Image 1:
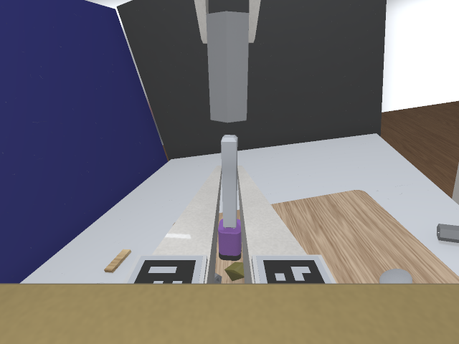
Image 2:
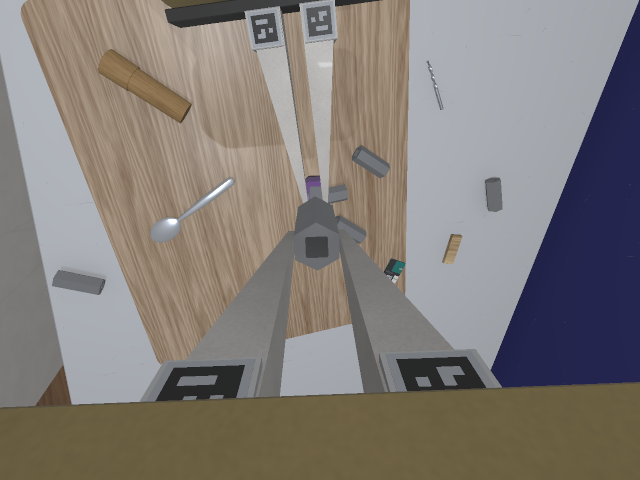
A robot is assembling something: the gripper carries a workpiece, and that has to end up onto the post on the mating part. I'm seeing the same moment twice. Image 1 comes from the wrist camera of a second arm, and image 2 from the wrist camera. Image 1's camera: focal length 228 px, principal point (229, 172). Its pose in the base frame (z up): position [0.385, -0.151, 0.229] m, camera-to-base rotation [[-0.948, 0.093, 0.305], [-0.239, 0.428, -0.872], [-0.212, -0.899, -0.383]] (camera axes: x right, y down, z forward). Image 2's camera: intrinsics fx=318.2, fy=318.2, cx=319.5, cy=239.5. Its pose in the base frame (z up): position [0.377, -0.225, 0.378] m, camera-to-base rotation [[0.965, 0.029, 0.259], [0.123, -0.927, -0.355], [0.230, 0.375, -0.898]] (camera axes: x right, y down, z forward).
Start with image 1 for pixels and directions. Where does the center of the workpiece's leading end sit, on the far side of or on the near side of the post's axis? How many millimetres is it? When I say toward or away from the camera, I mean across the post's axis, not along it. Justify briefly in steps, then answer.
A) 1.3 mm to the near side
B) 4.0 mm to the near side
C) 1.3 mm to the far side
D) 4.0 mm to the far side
Image 1: leading end at (229, 118), post at (229, 136)
Image 2: leading end at (315, 215), post at (316, 216)
Let g be the gap along the axis, d the offset away from image 1's camera, and s the offset to the right in image 1
s ≈ 0.0 mm
In image 1 it looks 10.2 mm out along the axis: 0.96 g + 0.29 d = 10.2
In image 2 it looks -0.4 mm out along the axis: 0.29 g + 0.95 d + 0.08 s = -0.4
Solving: g = 11.8 mm, d = -4.0 mm
Answer: B
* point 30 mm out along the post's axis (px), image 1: (229, 83)
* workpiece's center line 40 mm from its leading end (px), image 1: (228, 36)
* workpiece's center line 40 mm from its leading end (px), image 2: (316, 240)
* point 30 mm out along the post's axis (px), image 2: (317, 232)
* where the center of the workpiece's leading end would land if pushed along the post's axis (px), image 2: (315, 209)
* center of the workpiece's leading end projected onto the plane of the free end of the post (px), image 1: (229, 138)
